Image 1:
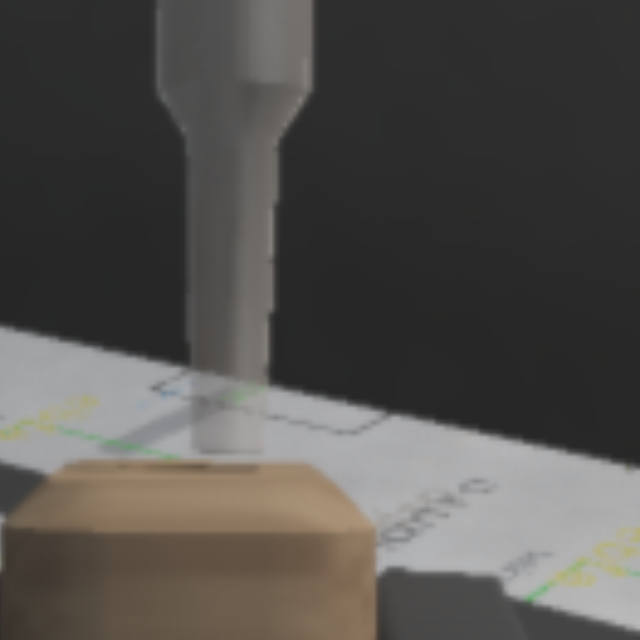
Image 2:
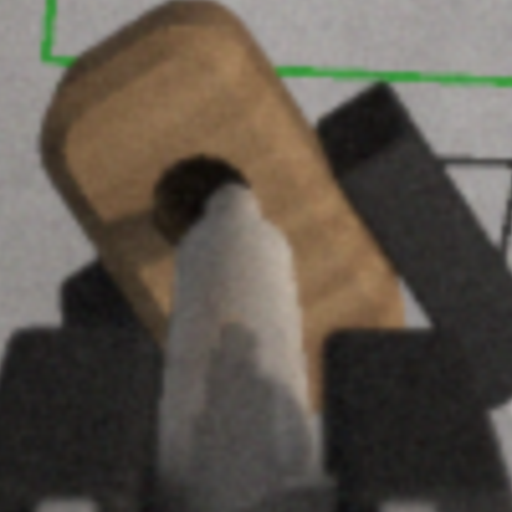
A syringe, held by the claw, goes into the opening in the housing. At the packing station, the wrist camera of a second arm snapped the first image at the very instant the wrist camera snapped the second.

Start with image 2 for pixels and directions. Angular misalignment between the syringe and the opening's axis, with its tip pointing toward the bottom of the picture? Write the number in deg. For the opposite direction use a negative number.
0

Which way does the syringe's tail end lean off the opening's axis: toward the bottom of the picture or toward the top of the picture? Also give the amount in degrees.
0°

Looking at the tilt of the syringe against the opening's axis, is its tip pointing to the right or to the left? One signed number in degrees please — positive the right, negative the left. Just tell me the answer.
0

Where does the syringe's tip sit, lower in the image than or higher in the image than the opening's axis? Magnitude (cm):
0.01 cm lower

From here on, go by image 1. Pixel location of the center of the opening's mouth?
[190, 468]

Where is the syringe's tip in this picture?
[227, 452]

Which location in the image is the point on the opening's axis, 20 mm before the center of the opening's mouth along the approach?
[193, 136]

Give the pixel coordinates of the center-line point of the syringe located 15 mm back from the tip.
[231, 201]

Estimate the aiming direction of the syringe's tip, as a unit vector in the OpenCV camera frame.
[-0.02, 1.00, 0.00]

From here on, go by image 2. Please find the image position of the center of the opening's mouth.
[202, 205]

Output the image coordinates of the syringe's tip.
[233, 209]

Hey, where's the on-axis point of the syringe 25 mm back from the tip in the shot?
[234, 279]

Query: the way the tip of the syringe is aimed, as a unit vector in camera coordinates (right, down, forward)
[-0.03, -0.19, 0.98]

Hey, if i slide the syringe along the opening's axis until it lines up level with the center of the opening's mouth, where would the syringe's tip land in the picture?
[233, 206]

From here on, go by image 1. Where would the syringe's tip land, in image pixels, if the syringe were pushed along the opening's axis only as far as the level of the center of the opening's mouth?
[226, 469]

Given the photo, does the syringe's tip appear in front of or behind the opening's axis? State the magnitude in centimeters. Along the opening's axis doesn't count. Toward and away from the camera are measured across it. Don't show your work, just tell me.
0.15 cm in front
